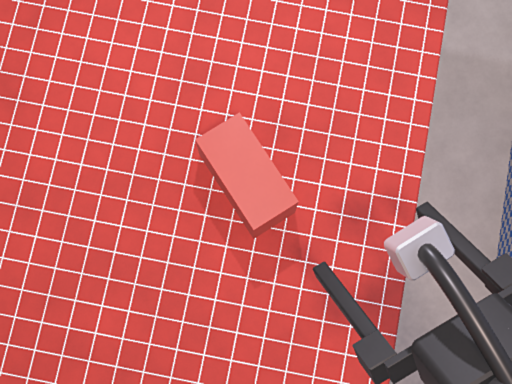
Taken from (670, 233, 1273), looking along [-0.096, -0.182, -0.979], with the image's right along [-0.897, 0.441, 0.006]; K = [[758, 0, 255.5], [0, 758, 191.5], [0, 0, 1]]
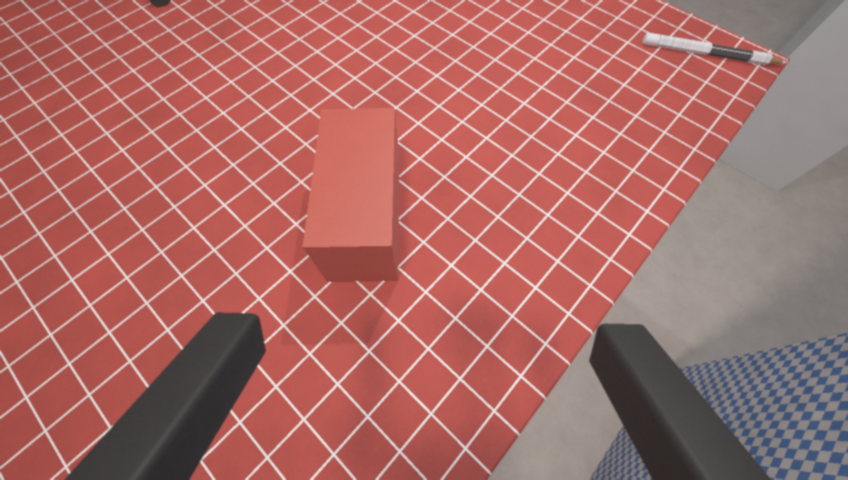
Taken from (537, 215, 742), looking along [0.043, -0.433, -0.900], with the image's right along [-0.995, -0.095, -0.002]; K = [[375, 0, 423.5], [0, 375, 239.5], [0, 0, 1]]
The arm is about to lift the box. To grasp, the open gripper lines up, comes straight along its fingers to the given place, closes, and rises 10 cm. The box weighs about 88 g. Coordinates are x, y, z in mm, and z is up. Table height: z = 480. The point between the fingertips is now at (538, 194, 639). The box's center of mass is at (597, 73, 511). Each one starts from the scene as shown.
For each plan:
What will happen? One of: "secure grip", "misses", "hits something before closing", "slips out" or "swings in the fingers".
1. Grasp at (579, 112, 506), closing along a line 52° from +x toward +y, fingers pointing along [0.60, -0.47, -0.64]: slips out
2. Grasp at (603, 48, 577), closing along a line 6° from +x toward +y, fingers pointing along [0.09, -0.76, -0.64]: misses
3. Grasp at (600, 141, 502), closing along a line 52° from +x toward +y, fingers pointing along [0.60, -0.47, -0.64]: hits something before closing
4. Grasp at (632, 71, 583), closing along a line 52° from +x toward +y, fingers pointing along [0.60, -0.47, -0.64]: misses
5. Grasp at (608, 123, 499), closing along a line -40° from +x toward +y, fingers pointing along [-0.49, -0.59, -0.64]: slips out
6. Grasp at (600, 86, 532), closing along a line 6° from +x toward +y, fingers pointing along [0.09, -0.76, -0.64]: secure grip
